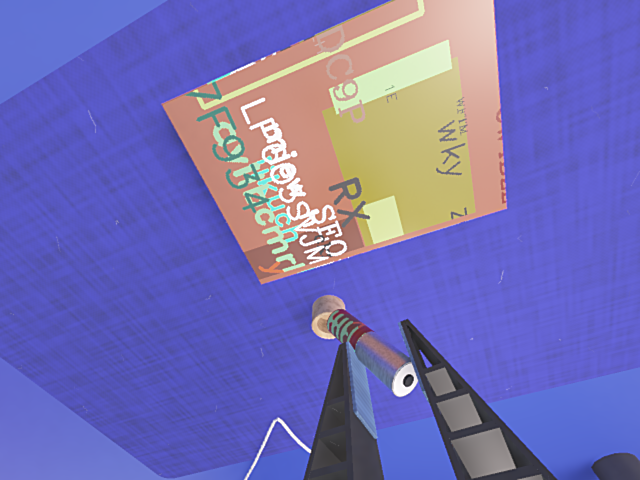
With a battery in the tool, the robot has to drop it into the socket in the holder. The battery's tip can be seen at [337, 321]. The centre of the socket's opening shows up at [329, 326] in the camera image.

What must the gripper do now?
Tilt the battery's tail end 28° to the left and 13° away from the viewer, pivoting on its tip. Shift the battery 5.0 mm to the left and 17.4 mm away from the viewer. Then guide it straight in.
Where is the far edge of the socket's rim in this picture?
[330, 335]
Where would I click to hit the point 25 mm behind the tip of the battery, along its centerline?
[366, 345]
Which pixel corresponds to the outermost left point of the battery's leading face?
[326, 325]
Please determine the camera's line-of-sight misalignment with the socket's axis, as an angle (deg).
44
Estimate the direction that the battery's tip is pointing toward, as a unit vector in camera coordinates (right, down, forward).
[-0.46, -0.18, 0.87]
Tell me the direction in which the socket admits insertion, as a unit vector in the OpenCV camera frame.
[0.00, -0.44, 0.90]
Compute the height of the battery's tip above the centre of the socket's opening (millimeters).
14.7
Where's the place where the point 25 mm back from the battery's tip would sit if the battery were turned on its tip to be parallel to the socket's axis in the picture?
[341, 360]
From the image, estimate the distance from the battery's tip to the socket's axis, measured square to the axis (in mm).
18.1
